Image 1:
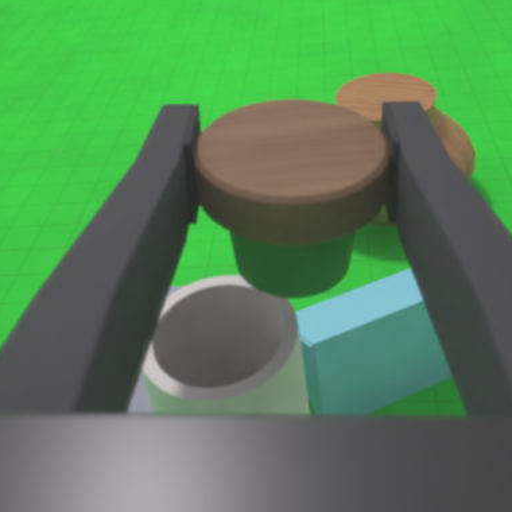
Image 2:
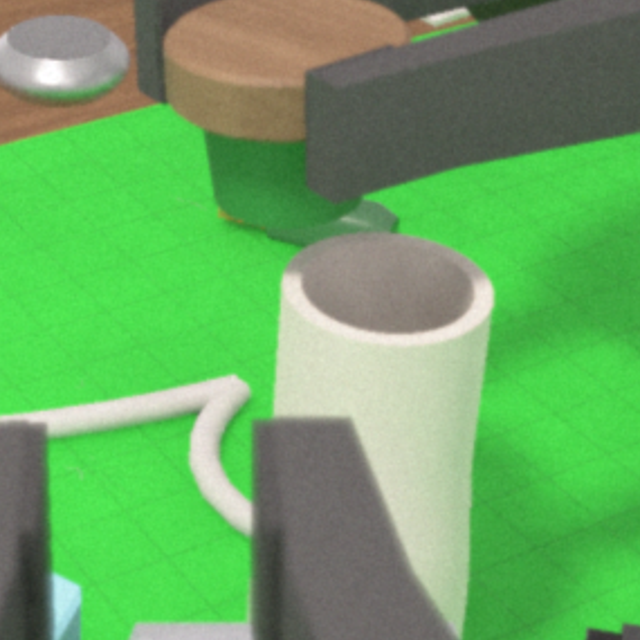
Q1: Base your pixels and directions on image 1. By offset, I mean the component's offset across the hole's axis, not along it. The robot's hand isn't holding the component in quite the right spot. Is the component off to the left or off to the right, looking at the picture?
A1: It's off to the right.
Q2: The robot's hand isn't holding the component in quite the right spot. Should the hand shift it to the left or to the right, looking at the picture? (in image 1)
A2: It should shift it to the left.
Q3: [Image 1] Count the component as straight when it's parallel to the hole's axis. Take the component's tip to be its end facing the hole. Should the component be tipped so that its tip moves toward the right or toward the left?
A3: Its tip should move toward the right.
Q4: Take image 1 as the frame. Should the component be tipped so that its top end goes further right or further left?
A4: left
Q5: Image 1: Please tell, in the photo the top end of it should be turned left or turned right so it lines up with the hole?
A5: left
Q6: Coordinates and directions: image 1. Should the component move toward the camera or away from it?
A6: toward
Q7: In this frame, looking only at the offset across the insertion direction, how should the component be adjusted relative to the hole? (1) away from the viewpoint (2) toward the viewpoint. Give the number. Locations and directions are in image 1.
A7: 2
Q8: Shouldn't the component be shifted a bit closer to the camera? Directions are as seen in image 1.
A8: Yes
